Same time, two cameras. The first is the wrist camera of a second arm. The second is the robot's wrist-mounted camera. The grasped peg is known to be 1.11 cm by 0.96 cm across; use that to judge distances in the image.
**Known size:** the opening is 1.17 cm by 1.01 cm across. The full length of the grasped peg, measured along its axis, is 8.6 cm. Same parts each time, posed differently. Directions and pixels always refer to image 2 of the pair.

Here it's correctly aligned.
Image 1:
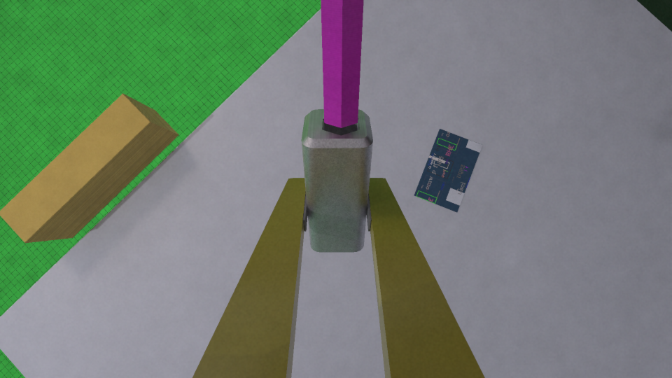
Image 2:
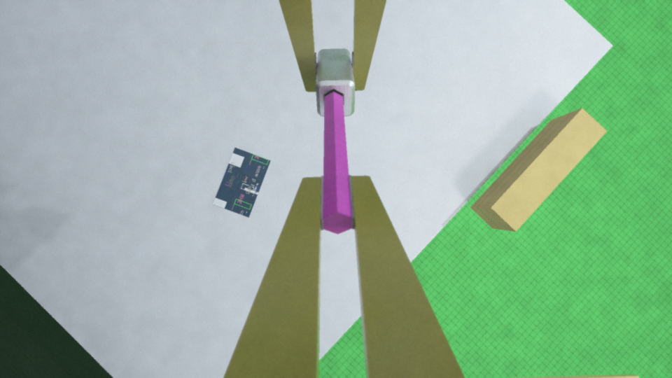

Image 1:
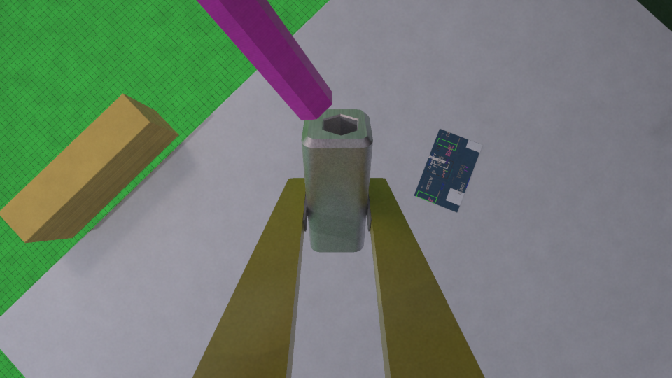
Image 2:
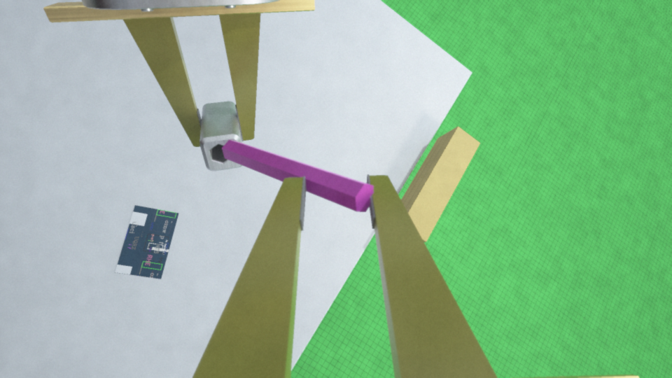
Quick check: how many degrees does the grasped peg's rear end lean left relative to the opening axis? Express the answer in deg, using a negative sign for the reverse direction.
-29
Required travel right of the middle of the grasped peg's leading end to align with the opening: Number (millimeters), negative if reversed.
-5.5
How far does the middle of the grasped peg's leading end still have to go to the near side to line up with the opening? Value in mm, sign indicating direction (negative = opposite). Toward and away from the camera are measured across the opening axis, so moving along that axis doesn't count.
-7.5
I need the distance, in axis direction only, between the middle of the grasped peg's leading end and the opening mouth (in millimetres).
9.3 mm

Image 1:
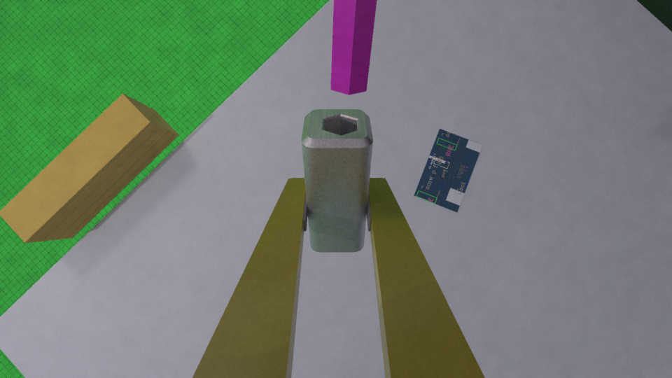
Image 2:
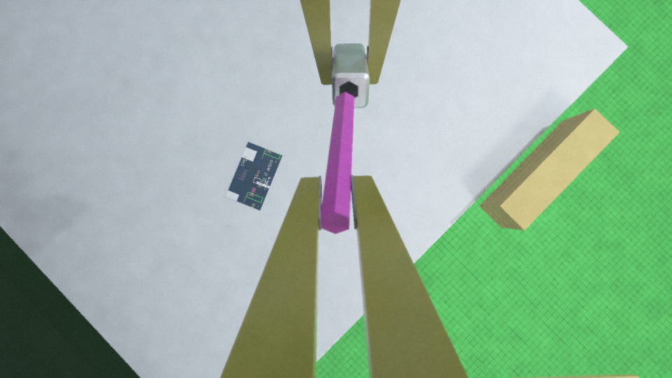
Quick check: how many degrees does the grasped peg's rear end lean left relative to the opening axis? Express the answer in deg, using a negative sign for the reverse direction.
3
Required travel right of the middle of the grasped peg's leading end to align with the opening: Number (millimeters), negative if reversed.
1.9
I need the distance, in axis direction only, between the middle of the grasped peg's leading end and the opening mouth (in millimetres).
11.8 mm

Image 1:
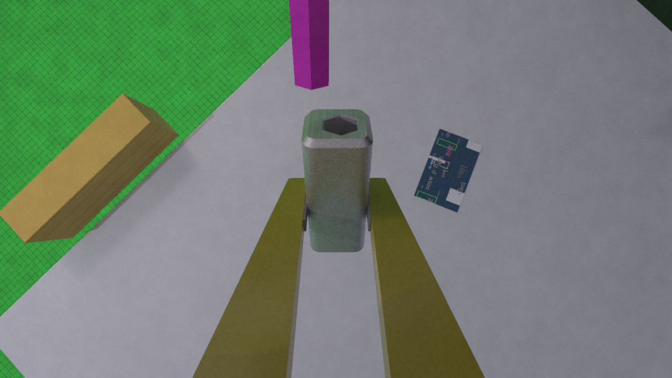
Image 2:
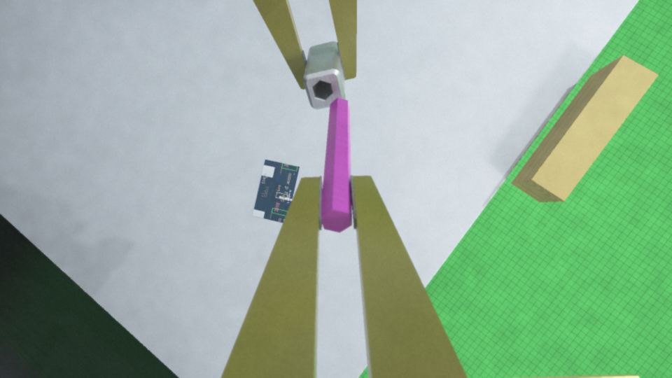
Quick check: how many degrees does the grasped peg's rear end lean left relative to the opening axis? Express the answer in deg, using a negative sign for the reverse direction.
2
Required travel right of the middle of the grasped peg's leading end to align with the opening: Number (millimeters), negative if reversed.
-9.6
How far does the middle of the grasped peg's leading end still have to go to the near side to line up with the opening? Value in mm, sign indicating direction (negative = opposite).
4.1
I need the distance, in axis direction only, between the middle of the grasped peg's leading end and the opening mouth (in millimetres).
10.6 mm

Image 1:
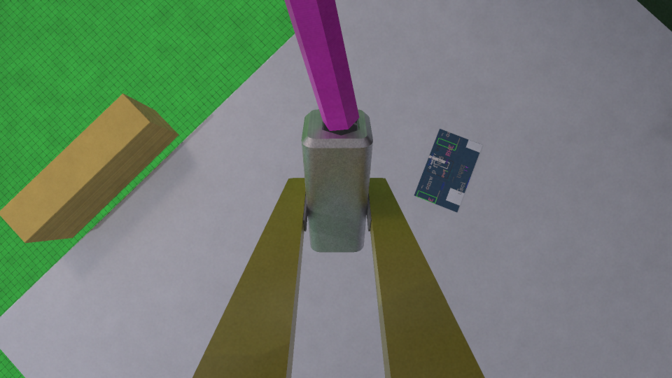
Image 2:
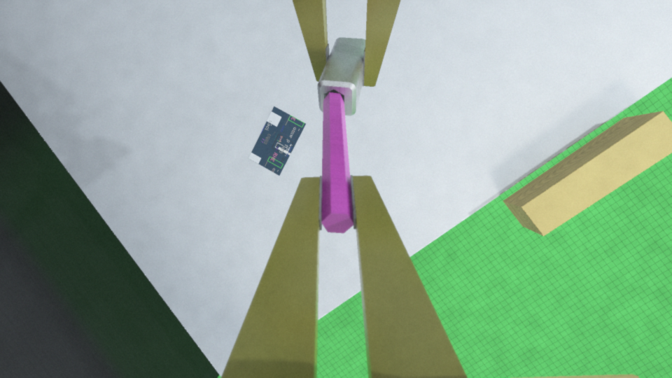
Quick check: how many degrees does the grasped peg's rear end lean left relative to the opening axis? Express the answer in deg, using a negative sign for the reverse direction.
-9
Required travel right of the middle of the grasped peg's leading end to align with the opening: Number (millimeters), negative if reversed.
0.0
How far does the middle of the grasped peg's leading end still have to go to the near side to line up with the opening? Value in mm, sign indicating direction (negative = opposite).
0.1
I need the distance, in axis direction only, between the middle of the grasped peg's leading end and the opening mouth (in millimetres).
1.5 mm
